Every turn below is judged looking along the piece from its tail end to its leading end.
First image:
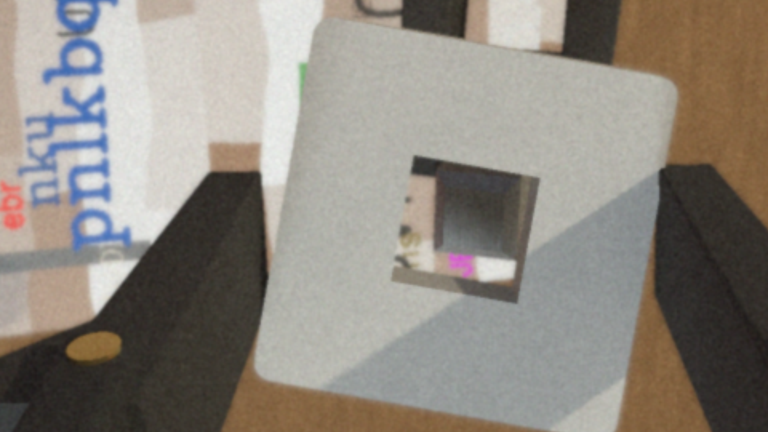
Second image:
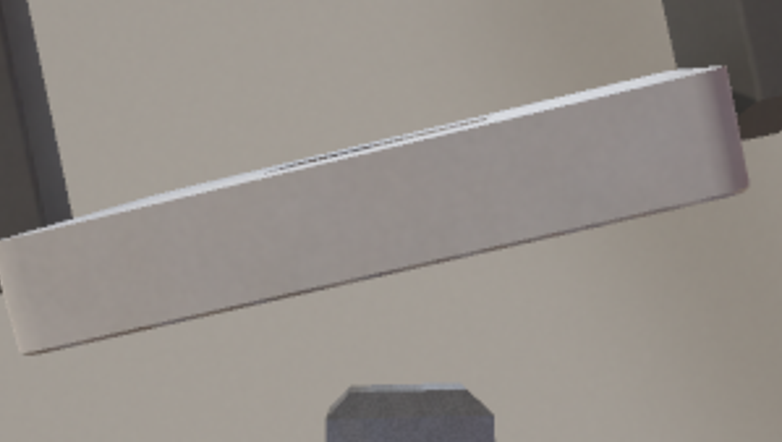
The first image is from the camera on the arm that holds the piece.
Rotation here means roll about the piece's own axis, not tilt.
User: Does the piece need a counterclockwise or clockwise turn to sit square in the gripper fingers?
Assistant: counterclockwise
